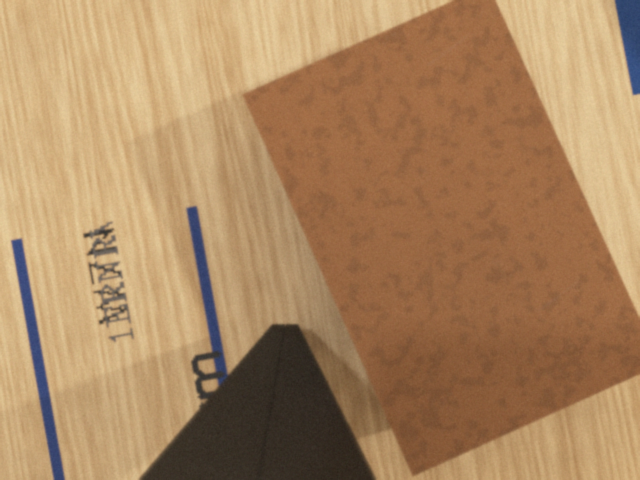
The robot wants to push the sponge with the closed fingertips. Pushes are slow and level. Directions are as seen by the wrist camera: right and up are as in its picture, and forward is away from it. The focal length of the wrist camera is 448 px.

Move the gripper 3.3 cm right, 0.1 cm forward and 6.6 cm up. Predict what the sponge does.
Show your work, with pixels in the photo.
The push goes from (285, 344) to (392, 129).
In the photo, it goes mostly up.
The center of mass is at (435, 231). Projected to the push's height, it's at (428, 231).
The push's line passes left of the center of mass.
Pushing up, left of the center of mass, turns it clockwise.
Answer: It slides, and turns clockwise by about 25° (seen from above).
